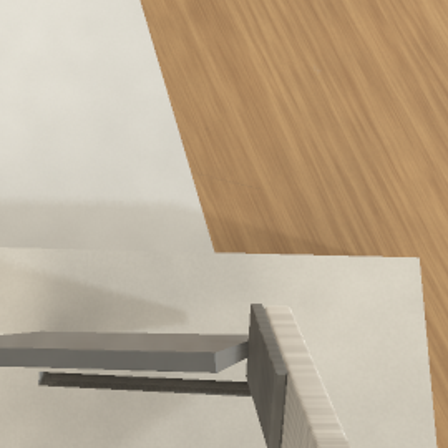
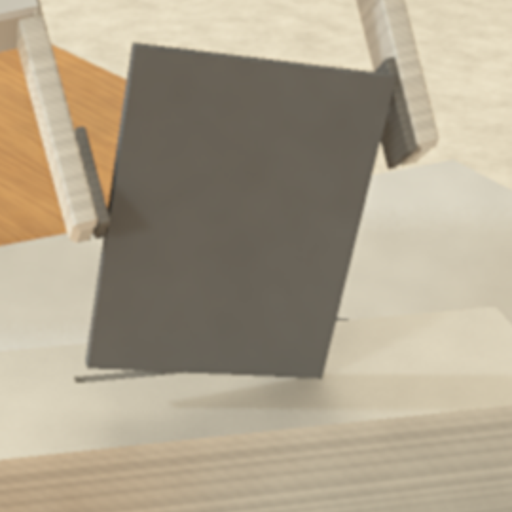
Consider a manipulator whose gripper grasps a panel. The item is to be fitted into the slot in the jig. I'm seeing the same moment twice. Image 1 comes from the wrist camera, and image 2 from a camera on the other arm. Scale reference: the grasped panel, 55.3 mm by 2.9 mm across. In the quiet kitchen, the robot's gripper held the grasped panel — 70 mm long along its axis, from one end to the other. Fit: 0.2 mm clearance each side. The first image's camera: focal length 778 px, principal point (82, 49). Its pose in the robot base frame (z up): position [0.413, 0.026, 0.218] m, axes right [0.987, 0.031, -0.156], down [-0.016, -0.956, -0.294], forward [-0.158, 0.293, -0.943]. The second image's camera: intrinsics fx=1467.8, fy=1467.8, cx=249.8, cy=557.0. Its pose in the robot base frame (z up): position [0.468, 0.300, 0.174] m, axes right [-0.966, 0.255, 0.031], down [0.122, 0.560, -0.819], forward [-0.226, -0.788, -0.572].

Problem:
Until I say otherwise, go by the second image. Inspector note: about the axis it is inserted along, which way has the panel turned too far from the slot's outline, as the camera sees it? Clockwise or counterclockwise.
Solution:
counterclockwise
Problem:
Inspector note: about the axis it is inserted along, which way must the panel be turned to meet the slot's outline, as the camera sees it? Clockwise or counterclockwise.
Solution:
clockwise
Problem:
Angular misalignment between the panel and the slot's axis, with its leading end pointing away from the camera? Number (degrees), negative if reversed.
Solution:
-2
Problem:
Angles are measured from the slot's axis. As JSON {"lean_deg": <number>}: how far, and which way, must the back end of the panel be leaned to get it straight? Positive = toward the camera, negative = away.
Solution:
{"lean_deg": 2}
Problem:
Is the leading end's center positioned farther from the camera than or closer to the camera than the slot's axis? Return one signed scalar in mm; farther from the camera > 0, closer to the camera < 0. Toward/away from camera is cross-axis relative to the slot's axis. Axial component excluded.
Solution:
-10.1
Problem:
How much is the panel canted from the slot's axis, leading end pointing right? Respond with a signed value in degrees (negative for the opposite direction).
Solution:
-9
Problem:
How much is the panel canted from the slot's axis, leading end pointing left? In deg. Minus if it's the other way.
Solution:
9
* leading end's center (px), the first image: (148, 339)
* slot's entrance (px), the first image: (151, 384)
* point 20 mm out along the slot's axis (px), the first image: (144, 394)
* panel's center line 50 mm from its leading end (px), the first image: (82, 351)
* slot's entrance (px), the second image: (194, 368)
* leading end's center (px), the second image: (206, 371)
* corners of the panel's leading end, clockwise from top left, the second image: (84, 363), (318, 373), (322, 379), (87, 369)
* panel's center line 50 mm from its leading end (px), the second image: (249, 155)
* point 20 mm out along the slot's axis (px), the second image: (194, 289)
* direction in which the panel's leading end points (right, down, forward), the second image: [-0.19, 0.82, 0.53]
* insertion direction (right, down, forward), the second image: [-0.03, 0.82, 0.57]
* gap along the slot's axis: 4.7 mm
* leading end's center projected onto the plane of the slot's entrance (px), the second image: (206, 389)
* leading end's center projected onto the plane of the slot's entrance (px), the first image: (149, 338)
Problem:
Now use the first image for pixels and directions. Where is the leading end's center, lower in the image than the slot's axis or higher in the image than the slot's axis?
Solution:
higher
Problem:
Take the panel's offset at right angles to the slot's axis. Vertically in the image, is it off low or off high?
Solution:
High
